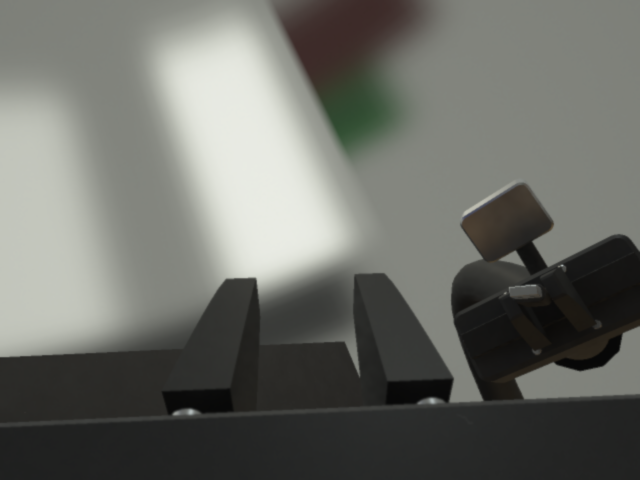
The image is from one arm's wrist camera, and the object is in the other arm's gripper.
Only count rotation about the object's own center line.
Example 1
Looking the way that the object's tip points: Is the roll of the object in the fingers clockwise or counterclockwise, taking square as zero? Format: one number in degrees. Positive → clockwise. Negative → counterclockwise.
-22

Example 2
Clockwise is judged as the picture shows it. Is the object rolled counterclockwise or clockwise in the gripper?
clockwise

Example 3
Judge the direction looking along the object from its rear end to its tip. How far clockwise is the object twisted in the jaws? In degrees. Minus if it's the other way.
-22

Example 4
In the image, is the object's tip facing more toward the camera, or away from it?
toward
